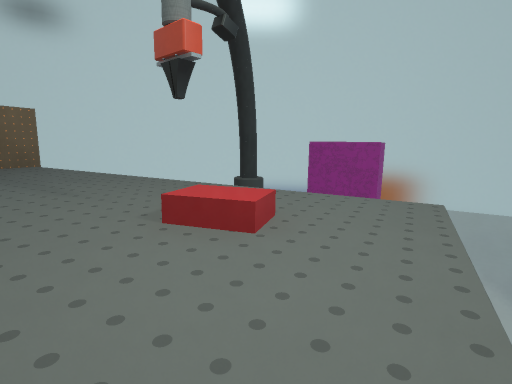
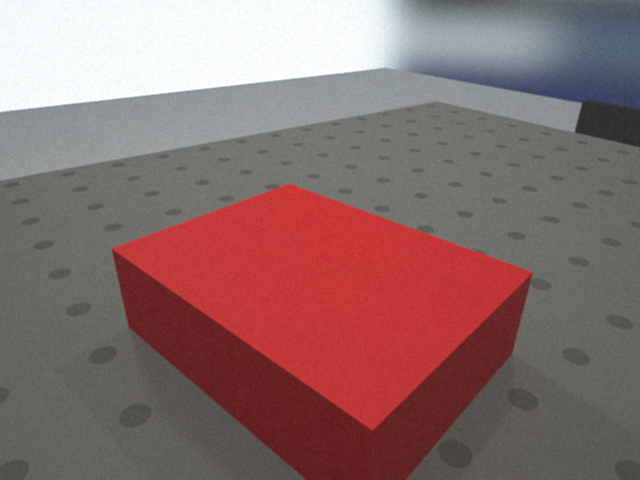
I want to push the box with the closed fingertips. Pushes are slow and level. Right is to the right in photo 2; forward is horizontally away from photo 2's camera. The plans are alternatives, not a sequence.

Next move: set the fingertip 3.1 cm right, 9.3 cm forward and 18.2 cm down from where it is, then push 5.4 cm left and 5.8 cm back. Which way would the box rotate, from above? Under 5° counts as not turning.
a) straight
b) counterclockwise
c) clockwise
c

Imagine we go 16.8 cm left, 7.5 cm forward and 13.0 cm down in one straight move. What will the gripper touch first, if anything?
Nothing

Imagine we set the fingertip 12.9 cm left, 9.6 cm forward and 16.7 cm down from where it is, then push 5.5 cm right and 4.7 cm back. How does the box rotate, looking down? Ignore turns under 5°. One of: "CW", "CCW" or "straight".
straight

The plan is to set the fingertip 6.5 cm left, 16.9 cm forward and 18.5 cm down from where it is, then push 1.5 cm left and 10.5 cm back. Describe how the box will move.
It slides, and turns counterclockwise by about 30° (seen from above).

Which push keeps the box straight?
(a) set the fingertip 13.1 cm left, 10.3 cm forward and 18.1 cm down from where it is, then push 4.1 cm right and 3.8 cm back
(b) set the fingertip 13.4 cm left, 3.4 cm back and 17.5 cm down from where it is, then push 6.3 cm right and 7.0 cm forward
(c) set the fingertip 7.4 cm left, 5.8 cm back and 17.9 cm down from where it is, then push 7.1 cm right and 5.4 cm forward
(a)

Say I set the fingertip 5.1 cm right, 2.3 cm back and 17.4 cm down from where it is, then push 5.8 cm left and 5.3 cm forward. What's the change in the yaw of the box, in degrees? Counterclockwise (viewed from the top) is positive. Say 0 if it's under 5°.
12
